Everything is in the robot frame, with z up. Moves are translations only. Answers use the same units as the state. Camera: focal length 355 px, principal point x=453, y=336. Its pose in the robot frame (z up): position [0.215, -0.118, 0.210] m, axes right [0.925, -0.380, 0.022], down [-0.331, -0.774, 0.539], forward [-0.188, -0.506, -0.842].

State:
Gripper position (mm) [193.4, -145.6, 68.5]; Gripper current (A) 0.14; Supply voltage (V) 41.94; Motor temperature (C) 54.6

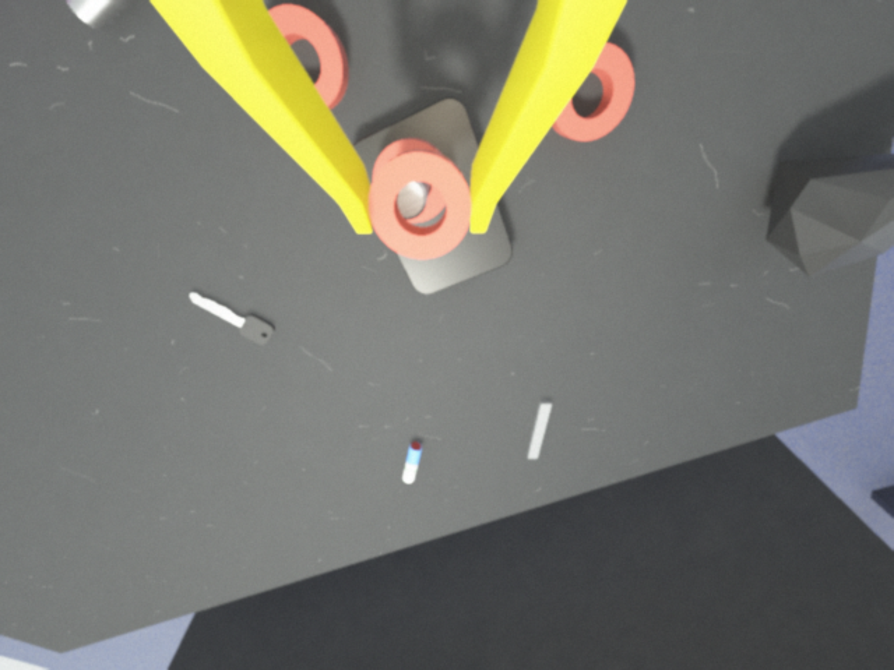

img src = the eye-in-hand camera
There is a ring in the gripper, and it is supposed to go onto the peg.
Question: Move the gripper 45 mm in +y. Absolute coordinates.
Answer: [193.4, -100.6, 68.5]
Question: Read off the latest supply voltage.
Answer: 41.94 V
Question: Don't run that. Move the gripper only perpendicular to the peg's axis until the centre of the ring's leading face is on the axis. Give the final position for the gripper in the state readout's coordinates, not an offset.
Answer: [187.2, -142.4, 68.5]
